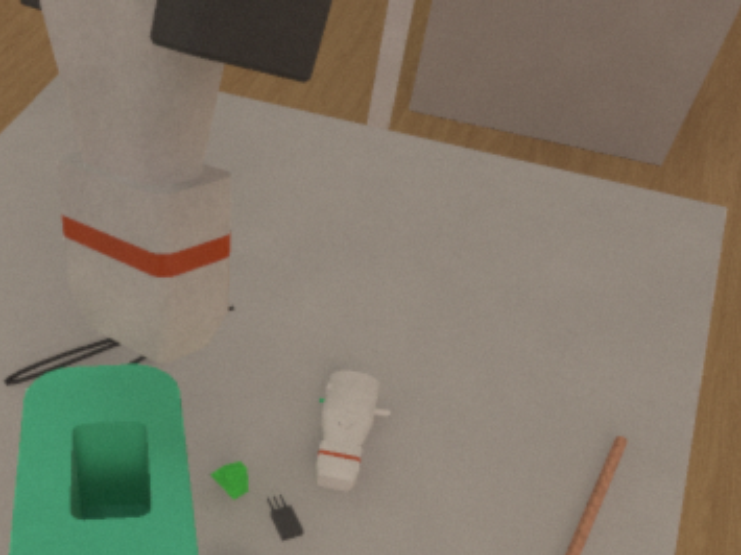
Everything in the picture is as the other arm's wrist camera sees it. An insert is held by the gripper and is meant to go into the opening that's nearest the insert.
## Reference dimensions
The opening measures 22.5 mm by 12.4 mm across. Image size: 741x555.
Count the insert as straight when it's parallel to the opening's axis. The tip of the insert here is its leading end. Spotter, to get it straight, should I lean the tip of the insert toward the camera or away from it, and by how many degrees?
Away from the camera, 8.3°
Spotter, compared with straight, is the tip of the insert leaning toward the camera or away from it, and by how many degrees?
Toward the camera, 8.3°
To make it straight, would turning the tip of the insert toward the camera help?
No
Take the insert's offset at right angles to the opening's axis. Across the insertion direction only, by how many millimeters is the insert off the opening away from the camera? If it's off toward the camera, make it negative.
+1 mm
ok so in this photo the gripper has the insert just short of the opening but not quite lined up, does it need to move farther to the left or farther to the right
farther to the left
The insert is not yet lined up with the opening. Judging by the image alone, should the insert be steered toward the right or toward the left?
Toward the left
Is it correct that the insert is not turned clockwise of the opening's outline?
Yes
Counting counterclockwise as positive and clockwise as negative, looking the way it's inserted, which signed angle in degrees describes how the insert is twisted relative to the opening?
36.8°
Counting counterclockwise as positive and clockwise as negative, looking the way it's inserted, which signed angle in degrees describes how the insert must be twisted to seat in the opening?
-36.8°
